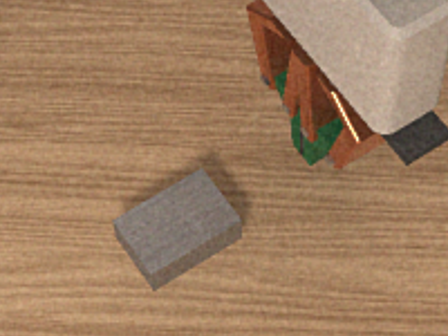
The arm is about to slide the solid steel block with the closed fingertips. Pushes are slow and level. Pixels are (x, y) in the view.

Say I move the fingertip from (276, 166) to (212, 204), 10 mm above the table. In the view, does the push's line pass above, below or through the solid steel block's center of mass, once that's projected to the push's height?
Through it

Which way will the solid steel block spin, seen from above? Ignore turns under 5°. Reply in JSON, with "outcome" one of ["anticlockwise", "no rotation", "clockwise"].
{"outcome": "no rotation"}
